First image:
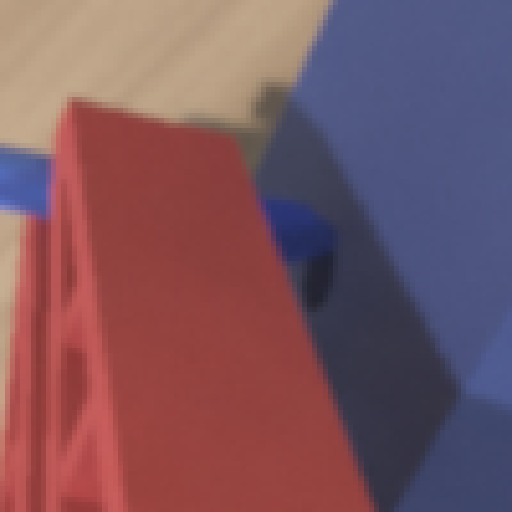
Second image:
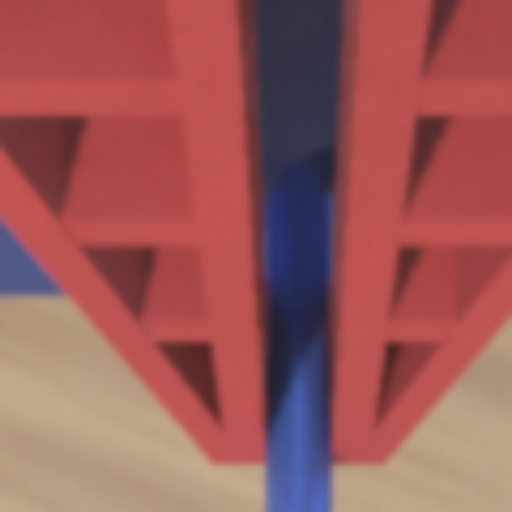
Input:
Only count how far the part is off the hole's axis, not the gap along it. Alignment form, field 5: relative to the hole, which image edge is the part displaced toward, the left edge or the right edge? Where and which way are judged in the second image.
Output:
Left edge

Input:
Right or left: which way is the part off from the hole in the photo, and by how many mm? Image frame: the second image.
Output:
Left, 3.7 mm
